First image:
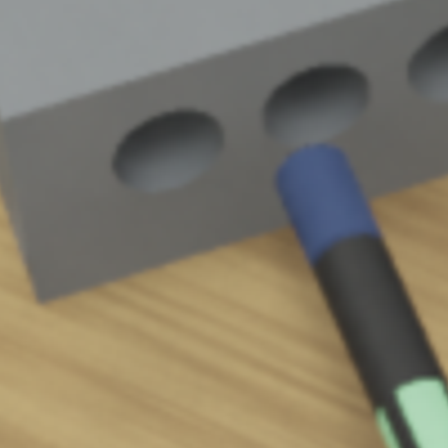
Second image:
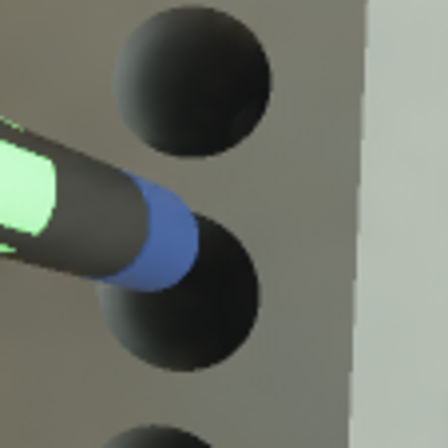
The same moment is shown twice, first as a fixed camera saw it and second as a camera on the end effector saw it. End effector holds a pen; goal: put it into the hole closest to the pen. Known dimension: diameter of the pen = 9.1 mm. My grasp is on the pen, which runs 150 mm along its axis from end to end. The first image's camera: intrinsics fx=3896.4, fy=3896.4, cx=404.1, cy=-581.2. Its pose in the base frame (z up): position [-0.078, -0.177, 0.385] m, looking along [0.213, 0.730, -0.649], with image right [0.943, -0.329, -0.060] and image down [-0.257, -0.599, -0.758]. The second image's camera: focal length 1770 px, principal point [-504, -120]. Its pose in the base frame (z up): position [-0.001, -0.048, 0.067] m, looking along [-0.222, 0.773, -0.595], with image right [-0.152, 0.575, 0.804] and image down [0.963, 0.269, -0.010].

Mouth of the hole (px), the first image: [316, 105]
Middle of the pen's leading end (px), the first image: [308, 165]
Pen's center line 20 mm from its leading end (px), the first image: [365, 294]
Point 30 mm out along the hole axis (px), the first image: [398, 297]
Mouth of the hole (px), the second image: [176, 289]
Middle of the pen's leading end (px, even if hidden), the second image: [146, 237]
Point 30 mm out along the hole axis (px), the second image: [65, 253]
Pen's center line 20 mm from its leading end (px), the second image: [69, 212]
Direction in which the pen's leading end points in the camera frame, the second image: [0.58, 0.25, 0.78]
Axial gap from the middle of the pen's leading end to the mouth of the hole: 7.7 mm
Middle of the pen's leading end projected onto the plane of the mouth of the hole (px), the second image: [171, 247]
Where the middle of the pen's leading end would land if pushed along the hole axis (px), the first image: [288, 117]
